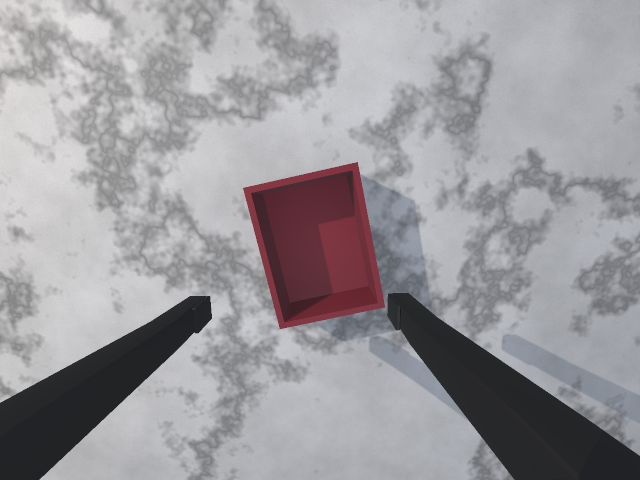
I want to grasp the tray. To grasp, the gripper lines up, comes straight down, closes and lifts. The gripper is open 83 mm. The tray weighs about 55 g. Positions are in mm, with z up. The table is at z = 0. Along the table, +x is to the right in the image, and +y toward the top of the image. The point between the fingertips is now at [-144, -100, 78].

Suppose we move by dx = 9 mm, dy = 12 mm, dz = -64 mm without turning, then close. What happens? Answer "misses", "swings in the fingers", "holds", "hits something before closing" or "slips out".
holds

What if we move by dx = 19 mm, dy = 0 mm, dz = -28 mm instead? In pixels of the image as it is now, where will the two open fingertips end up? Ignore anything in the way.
[265, 286] and [407, 284]

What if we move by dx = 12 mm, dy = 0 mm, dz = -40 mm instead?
[256, 280] and [389, 278]

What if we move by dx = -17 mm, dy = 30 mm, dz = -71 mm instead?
[226, 228] and [339, 226]

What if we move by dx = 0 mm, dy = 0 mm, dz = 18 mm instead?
[192, 325] and [399, 322]

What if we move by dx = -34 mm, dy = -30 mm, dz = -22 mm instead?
[172, 341] and [316, 338]

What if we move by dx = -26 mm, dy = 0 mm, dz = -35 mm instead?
[193, 282] and [329, 280]

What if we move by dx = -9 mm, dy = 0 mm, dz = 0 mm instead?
[192, 307] and [368, 304]

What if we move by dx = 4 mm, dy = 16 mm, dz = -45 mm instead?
[245, 253] and [375, 251]
